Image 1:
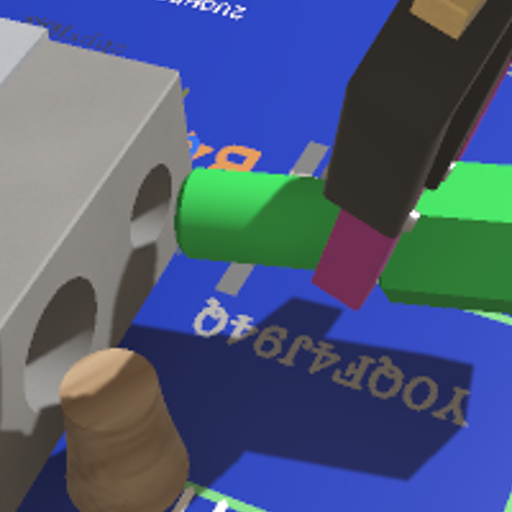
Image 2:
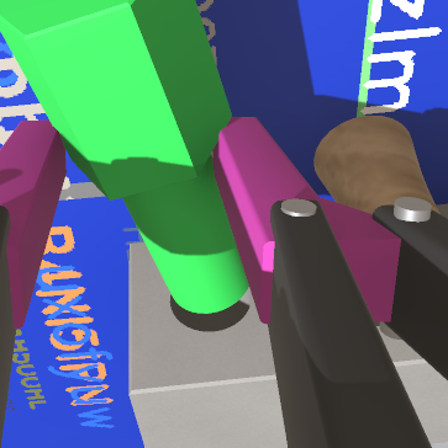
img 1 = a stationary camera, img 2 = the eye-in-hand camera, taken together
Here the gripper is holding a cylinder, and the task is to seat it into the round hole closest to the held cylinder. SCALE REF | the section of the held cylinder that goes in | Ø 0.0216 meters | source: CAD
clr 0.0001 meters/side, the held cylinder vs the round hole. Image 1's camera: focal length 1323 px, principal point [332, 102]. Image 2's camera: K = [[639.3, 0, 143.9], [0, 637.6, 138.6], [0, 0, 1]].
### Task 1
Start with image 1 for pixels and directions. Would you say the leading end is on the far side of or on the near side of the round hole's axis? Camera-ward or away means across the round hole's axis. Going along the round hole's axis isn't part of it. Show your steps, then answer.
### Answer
Image 1: leading end at [186, 212], round hole at [151, 207]
Image 2: leading end at [212, 281], round hole at [210, 297]
Let g be the gap along the axis, d the offset away from image 1's camera, and s the offset downward in image 1
s ≈ -1.1 mm
In image 1 it looks 8.2 mm out along the axis: 0.92 g + 0.39 d = 8.2
In image 2 it looks 1.1 mm across the axis (right is positive): -0.62 d + 0.78 s = 1.1
Solving: g = 10.3 mm, d = -3.2 mm
=> Near side
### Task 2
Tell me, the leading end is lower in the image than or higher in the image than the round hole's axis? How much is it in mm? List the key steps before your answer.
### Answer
Leading end at [186, 212], round hole at [151, 207]
Gap along the axis ≈ 10.2 mm
Pushed straight in, it lands at [147, 201]
Its miss has a component of 4.7 px toward the top of the picture
Scale that way ≈ 4.17 px/mm
Offset = 4.7 / 4.17 = 1.1 mm
=> 1.1 mm higher
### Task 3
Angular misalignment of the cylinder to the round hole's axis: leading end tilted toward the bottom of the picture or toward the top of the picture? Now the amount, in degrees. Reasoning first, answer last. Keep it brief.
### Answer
Leading end at [186, 212]
50 mm back along its center line: [393, 230]
If it were straight, that would be at [384, 265]
The difference has a component of 36.4 px toward the top of the picture
At about 4.38 px/mm, that's 36.4 / 4.38 = 8.3 mm
Its back end leans asin(8.3 / 50) = 10° that way, so its leading end points toward the bottom of the picture
=> 10 degrees down
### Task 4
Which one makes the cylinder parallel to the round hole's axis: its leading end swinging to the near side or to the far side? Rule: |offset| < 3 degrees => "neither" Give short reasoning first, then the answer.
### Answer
If it were straight, the cylinder would be seen about 69° from end-on
It's seen about 73° from end-on
Its back end leans 73 - 69 = 4° to the far side, so its leading end points to the near side
=> Far side
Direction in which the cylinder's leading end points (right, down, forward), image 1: [-0.98, -0.07, 0.19]
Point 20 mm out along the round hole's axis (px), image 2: [202, 245]
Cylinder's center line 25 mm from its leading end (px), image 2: [184, 217]
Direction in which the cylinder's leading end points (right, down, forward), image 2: [0.32, 0.73, 0.60]
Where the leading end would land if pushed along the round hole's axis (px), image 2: [215, 306]
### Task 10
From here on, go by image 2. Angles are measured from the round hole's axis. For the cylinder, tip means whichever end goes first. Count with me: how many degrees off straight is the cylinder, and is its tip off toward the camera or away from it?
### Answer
3 degrees, away from the camera.
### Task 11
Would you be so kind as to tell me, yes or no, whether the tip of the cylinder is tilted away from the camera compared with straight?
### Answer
Yes
